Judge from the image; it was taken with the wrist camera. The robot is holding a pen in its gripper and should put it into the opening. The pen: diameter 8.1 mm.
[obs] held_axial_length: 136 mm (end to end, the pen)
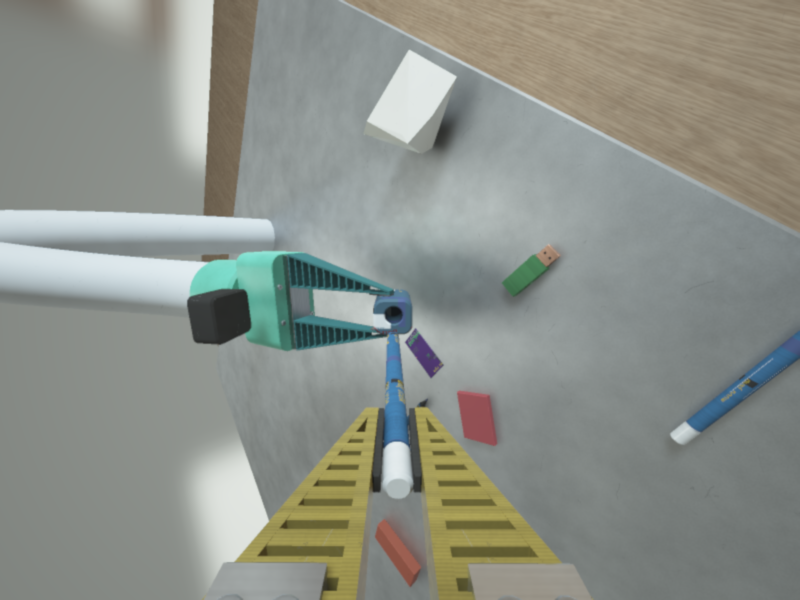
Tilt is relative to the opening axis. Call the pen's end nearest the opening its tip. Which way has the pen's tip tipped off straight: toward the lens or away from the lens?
Away from the lens, by 2°.
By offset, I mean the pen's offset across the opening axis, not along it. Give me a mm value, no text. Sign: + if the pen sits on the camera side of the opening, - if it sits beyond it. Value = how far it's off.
-6.4
